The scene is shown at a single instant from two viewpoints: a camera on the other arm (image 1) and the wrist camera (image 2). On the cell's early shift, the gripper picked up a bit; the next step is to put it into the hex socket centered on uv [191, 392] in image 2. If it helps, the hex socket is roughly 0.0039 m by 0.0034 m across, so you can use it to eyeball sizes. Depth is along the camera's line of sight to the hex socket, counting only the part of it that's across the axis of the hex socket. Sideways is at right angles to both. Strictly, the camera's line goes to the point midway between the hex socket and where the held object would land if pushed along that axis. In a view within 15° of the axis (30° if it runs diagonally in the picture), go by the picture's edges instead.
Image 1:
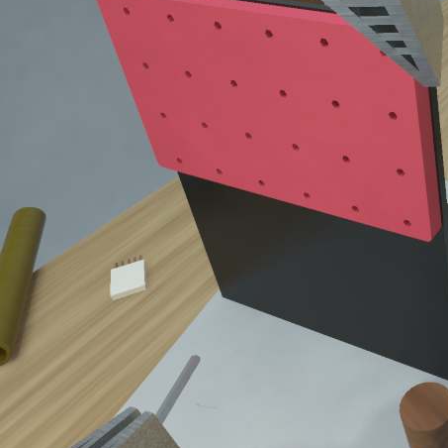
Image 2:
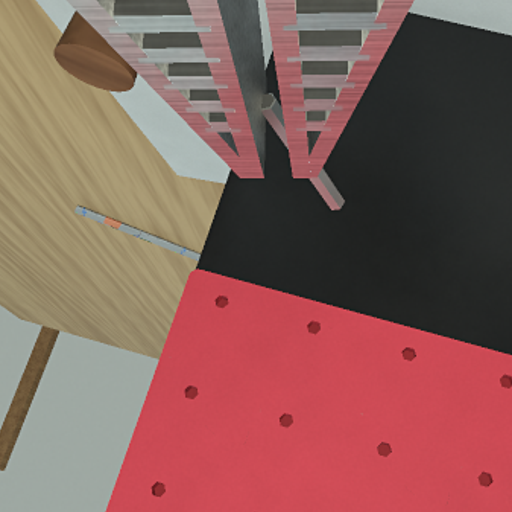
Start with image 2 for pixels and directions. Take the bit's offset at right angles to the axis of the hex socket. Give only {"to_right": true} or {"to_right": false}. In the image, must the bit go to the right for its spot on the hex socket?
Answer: {"to_right": false}

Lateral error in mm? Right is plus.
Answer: 38 mm

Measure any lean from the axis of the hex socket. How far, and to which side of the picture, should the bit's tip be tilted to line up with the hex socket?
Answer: 18° to the left

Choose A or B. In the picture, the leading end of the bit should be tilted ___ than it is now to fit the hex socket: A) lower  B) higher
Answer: B

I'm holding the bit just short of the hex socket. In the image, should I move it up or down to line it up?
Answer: down

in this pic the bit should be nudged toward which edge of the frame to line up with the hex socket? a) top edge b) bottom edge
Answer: b
